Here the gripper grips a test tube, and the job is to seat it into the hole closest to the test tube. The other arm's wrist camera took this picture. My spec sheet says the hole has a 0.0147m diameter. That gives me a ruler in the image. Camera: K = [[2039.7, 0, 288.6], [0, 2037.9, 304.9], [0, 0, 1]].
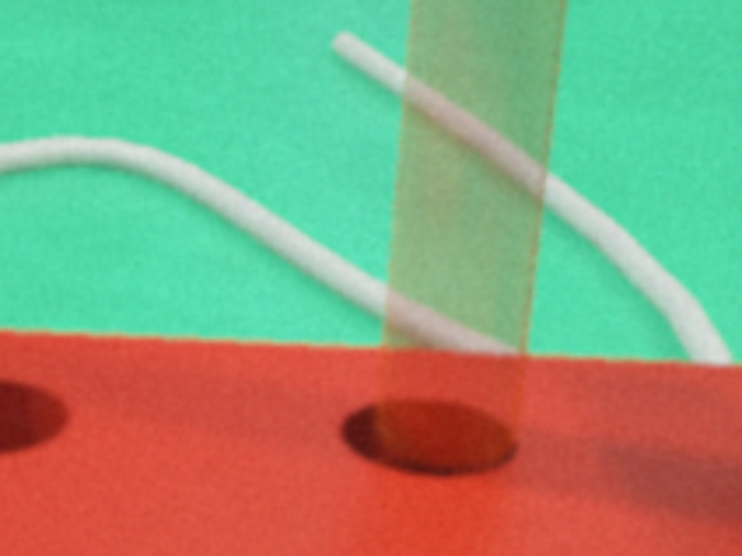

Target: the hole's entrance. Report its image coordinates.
(428, 436)

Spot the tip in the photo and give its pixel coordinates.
(444, 440)

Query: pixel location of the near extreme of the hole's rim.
(424, 477)

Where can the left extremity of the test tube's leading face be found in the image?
(381, 433)

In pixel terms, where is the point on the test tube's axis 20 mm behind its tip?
(468, 209)

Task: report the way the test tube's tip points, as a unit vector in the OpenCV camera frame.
[-0.06, 0.92, 0.38]

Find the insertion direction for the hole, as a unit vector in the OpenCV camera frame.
[-0.06, 0.92, 0.39]

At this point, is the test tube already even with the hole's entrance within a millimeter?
Yes

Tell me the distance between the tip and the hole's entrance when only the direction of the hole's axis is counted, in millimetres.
0.2

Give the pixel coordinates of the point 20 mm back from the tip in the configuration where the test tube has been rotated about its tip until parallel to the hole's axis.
(467, 209)

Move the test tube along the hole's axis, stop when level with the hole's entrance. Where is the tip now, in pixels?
(444, 442)

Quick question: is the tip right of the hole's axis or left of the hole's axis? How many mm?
1.3 mm right

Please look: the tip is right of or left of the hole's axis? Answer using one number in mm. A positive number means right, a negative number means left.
1.3

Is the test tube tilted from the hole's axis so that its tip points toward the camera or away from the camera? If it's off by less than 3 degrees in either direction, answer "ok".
ok
